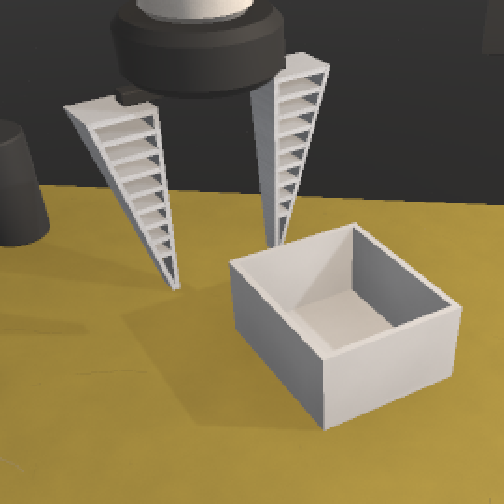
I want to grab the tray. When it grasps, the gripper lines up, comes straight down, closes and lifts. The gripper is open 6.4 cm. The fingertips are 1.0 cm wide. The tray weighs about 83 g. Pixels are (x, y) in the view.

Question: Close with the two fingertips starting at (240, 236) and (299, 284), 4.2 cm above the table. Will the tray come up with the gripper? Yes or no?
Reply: Yes
